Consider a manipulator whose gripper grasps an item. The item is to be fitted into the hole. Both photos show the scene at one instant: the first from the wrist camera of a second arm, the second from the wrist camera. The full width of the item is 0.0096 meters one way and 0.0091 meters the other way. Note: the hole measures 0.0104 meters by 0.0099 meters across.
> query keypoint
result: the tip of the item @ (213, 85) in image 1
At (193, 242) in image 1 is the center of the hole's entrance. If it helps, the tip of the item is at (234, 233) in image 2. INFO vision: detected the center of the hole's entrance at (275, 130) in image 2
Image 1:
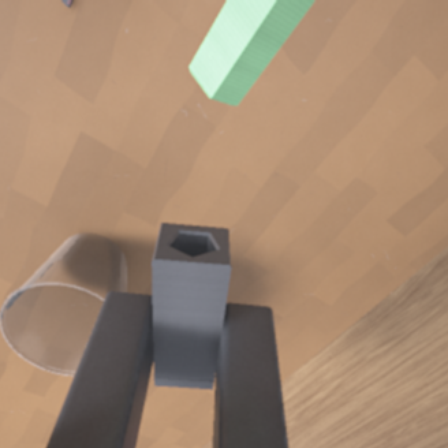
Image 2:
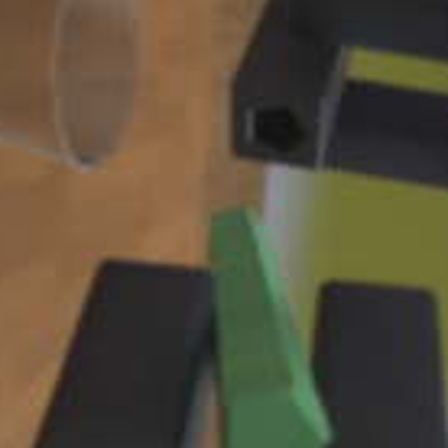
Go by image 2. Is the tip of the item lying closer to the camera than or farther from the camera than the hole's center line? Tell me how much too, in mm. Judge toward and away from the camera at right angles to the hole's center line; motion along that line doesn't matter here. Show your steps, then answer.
Image 2: leading end at (234, 233), hole at (275, 130)
Image 1: leading end at (213, 85), hole at (193, 242)
Let g be the gap along the axis, d the offset away from image 2's camera, and s the offset to the right in image 2
s ≈ -0.6 mm
In image 2 it looks 17.0 mm out along the axis: 0.62 g + 0.78 d = 17.0
In image 1 it looks 25.4 mm out along the axis: 0.87 g + 0.13 d - 0.48 s = 25.4
Solving: g = 29.1 mm, d = -1.3 mm
So: Closer, 1.3 mm
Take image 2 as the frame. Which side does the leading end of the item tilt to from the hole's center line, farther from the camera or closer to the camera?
Farther
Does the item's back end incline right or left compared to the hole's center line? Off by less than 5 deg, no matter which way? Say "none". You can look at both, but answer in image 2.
Right
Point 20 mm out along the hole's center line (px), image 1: (200, 144)
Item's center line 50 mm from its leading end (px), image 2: (255, 347)
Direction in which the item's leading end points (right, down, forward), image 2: [-0.10, -0.34, 0.93]
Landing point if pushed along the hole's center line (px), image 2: (274, 123)
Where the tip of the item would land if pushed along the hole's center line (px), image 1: (200, 242)
